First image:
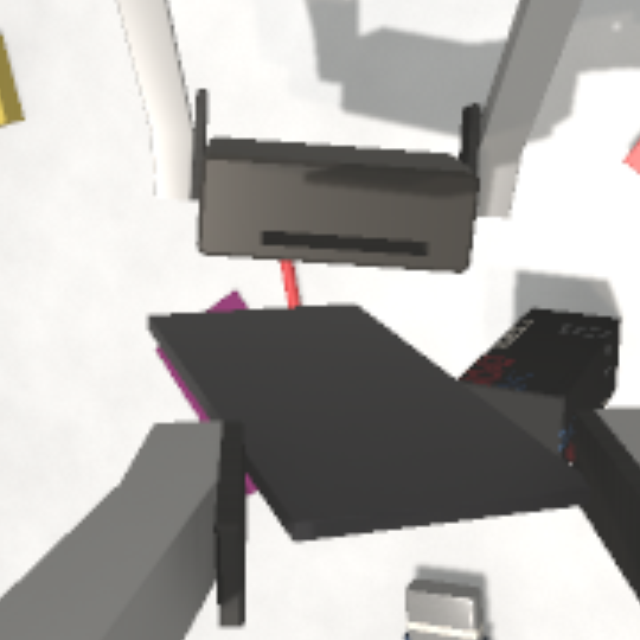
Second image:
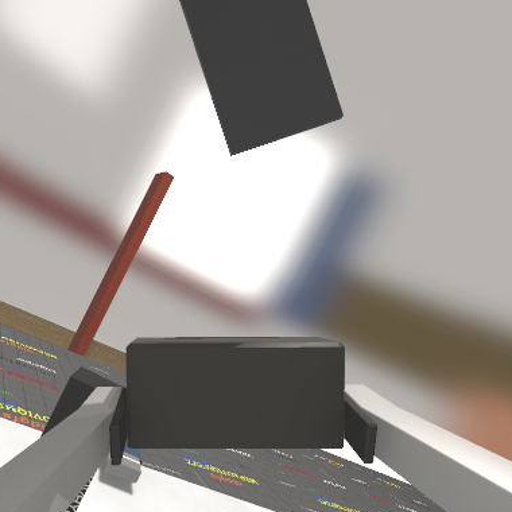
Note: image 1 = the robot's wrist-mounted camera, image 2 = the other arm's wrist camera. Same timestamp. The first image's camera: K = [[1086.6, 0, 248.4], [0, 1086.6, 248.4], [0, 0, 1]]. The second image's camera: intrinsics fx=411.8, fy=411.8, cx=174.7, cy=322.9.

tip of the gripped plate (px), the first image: (254, 315)
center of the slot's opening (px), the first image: (345, 243)
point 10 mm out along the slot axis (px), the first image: (348, 254)
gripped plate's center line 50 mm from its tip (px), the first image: (382, 442)
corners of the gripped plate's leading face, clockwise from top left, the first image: (147, 314), (355, 302), (354, 315), (146, 328)
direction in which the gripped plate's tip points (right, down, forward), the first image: [-0.30, -0.25, 0.92]
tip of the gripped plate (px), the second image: (286, 136)
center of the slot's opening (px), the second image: (221, 338)
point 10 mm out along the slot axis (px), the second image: (221, 305)
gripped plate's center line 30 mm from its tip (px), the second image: (255, 40)
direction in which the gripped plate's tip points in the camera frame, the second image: [0.32, 0.95, 0.03]
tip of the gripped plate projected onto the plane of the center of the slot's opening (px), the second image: (285, 337)
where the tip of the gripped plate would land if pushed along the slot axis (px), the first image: (255, 233)
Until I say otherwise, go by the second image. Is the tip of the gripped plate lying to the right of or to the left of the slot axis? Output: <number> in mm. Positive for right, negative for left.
19.5
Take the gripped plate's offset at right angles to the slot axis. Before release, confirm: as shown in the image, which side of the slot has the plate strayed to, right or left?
Right
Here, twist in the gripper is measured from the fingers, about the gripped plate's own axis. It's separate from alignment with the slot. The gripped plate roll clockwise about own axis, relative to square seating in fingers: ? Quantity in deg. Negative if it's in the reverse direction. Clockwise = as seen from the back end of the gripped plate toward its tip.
5
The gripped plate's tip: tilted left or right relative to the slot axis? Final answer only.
right
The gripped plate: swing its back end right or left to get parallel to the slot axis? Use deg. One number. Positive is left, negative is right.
-18
